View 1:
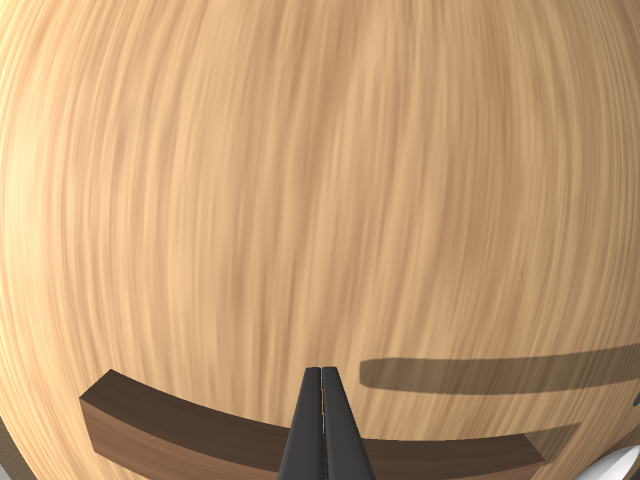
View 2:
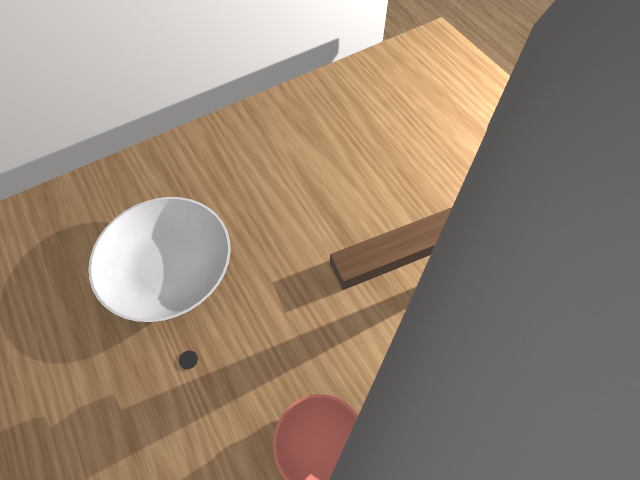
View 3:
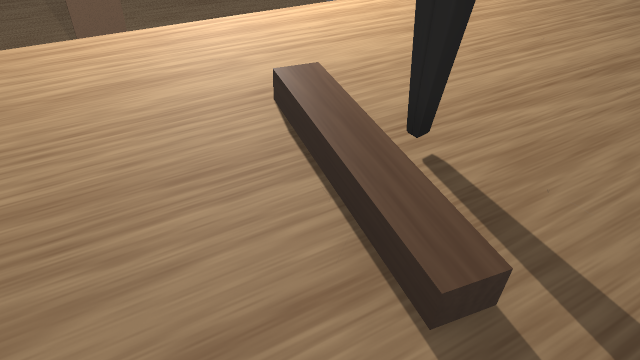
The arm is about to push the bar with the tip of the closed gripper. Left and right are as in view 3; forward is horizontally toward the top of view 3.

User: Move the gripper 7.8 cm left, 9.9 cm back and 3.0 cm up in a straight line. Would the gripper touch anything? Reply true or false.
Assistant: true
